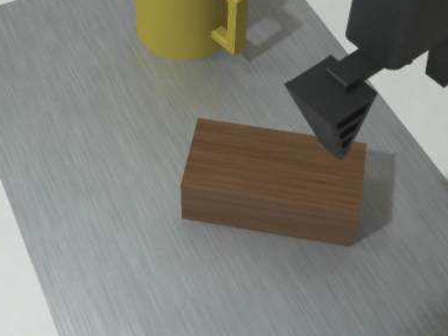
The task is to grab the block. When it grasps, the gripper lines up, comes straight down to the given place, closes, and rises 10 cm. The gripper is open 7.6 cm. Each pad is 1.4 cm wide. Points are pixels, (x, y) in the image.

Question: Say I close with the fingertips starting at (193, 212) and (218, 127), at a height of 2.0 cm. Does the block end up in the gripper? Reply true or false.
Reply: true
